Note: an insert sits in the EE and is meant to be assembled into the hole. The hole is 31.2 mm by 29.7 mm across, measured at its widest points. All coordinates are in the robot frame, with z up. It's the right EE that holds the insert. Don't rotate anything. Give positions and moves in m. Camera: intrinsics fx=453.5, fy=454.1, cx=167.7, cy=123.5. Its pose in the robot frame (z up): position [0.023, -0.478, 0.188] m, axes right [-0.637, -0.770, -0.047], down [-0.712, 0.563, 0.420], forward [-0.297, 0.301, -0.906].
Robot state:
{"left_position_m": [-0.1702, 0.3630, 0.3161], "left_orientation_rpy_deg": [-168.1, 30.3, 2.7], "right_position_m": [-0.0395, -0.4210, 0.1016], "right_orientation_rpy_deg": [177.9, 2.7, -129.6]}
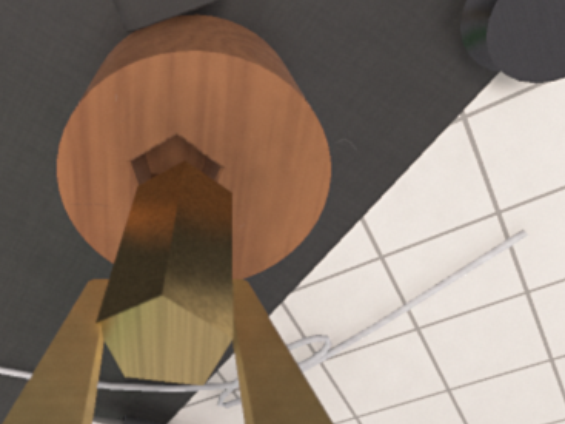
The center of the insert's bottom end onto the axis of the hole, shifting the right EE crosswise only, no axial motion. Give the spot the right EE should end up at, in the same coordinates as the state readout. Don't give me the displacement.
[-0.0377, -0.4180, 0.1016]
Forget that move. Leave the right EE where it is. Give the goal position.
[-0.0395, -0.4210, 0.1016]
